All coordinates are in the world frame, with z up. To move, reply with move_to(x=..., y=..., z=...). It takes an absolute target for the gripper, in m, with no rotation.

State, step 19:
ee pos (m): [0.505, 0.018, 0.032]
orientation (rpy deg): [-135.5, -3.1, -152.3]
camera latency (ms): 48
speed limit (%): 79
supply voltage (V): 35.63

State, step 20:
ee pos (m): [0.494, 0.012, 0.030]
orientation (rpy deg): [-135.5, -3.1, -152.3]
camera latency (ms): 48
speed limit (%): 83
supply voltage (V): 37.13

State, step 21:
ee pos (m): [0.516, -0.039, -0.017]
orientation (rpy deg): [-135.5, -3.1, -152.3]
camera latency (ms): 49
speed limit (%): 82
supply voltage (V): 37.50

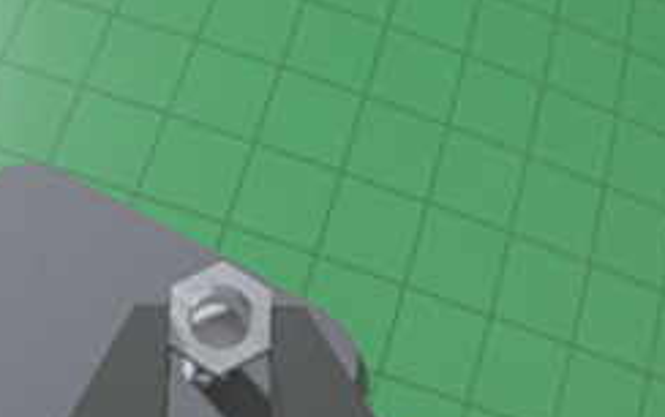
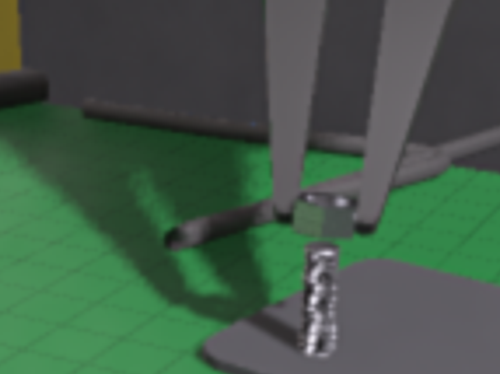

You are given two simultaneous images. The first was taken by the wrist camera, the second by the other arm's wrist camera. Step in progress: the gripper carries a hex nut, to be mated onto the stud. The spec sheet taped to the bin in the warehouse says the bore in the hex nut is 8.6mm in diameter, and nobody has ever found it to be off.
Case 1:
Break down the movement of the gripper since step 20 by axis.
[0.022, -0.051, -0.047]
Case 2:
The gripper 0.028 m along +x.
move_to(x=0.544, y=-0.039, z=-0.017)
